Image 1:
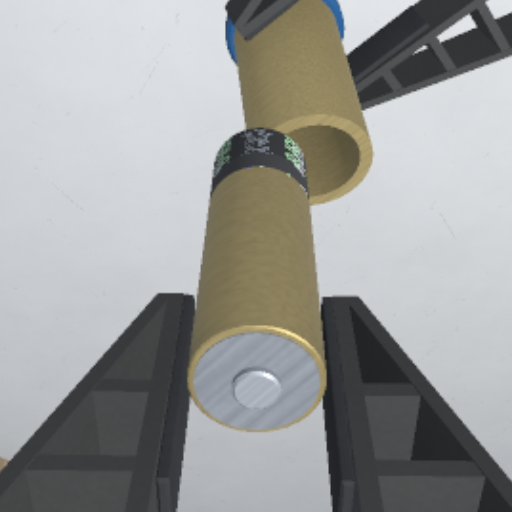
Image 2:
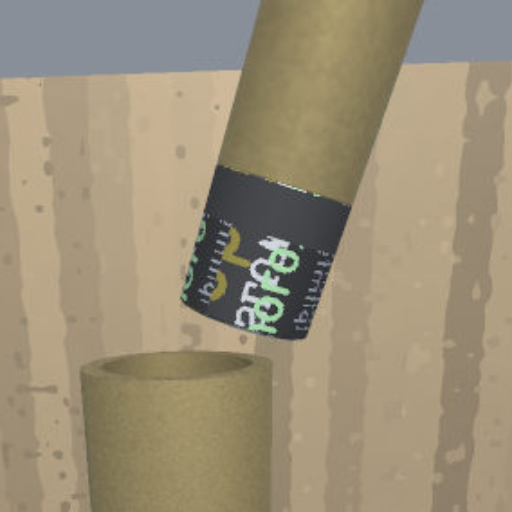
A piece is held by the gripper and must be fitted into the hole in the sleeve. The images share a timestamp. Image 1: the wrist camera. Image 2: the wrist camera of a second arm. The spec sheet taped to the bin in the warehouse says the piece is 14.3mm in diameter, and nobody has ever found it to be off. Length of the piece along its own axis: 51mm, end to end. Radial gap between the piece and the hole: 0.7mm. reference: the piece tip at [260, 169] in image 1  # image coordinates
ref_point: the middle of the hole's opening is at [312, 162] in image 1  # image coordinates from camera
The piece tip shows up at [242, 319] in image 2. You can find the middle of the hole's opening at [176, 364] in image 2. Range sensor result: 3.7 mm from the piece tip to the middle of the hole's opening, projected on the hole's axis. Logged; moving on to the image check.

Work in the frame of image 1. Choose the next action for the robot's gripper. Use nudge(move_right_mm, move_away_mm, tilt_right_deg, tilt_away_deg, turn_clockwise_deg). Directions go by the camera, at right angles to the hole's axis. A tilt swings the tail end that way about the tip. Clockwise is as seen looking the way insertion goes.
nudge(8.3, 4.0, 3, 18, 0)
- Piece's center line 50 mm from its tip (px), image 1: [256, 383]
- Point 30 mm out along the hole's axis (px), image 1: [343, 310]
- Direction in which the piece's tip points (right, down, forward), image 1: [0.01, -0.52, 0.85]
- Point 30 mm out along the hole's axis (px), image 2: [164, 22]
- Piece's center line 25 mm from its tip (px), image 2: [323, 59]
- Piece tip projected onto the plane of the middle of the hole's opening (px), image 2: [242, 354]
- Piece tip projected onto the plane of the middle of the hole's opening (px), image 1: [257, 153]
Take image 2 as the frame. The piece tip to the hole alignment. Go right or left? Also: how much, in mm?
Left, 7.1 mm
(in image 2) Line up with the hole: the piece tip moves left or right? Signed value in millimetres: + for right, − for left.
-7.1
